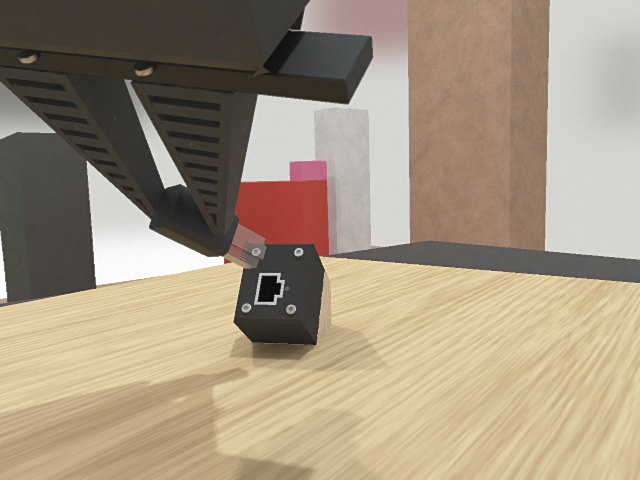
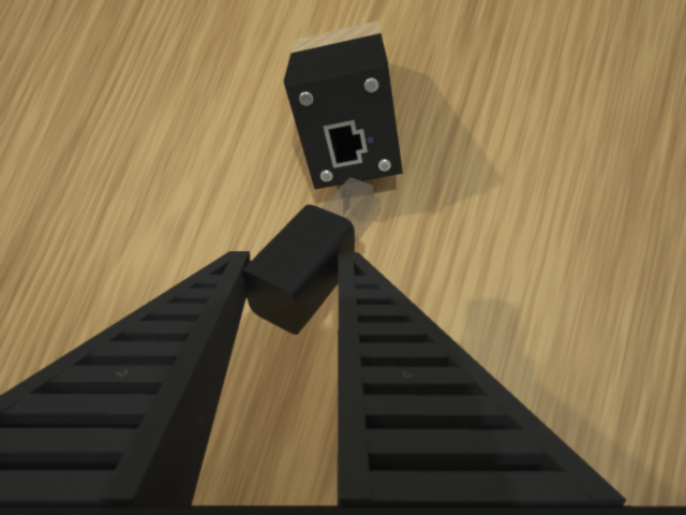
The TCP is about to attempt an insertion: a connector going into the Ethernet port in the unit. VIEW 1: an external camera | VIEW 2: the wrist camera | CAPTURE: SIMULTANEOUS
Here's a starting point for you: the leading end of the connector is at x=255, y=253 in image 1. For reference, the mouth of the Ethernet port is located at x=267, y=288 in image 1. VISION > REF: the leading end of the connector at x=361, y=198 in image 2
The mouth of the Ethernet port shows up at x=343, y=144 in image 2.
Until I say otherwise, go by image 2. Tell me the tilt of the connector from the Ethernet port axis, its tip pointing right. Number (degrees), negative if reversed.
31.5
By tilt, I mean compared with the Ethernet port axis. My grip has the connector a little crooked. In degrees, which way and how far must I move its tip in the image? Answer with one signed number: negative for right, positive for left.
31.5°
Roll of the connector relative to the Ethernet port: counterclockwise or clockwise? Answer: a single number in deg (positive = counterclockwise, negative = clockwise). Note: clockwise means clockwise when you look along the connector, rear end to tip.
-12.5
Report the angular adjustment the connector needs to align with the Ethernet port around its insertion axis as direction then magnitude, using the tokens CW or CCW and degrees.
CCW 12.5
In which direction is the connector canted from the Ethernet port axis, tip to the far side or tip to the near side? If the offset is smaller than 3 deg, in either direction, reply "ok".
near side
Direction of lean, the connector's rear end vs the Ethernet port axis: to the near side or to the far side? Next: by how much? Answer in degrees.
far side, 5.6 deg
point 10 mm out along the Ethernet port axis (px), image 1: x=260, y=278
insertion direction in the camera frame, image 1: [0.19, 0.48, 0.86]
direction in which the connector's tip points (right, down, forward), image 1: [0.68, 0.41, 0.61]
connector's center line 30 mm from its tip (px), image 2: x=294, y=275
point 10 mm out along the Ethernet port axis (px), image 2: x=343, y=160
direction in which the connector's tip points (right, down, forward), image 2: [0.51, -0.64, 0.57]
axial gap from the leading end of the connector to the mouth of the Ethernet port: 31.7 mm
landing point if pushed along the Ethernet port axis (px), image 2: x=358, y=142
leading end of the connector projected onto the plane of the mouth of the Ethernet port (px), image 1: x=278, y=288
